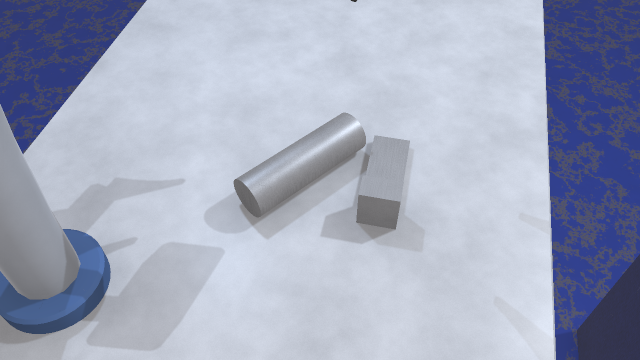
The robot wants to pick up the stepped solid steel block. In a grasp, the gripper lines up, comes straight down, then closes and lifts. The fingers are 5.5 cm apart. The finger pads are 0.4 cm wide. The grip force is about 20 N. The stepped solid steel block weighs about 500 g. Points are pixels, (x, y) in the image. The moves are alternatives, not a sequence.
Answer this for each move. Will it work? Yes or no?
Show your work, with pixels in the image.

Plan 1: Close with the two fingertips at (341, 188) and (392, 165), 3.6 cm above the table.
Way in: clear.
The fingers overlap it by 0.5 cm from their tips.
They only catch its edge, so the first finger pushes it aside.
Answer: No

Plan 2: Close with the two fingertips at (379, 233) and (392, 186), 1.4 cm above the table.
Way in: clear.
The fingers overlap it by 2.8 cm from their tips.
Width at the pads: 2.2 cm
Once gripped, the pads press on it about 5° from head-on.
Weight: about 500 g
Center of mass: (382, 187), 2.6 cm horizontally from the middle of where it's gripped
The pads can hold that.
Answer: Yes

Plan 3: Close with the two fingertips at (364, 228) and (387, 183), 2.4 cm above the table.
Way in: clear.
The fingers overlap it by 1.8 cm from their tips.
Width at the pads: 2.3 cm
Once gripped, the pads press on it about 10° from head-on.
Weight: about 500 g
Center of mass: (382, 187), 2.5 cm horizontally from the middle of where it's gripped
The pads can hold that.
Answer: Yes

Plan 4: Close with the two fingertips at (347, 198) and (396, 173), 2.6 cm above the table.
Way in: clear.
The fingers overlap it by 1.5 cm from their tips.
They meet a corner or a slope.
That's too steep for friction to hold.
Answer: No

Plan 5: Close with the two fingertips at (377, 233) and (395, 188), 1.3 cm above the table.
Way in: clear.
The fingers overlap it by 2.8 cm from their tips.
Width at the pads: 2.3 cm
Once gripped, the pads press on it about 10° from head-on.
Weight: about 500 g
Center of mass: (382, 187), 2.7 cm horizontally from the middle of where it's gripped
The pads can hold that.
Answer: Yes
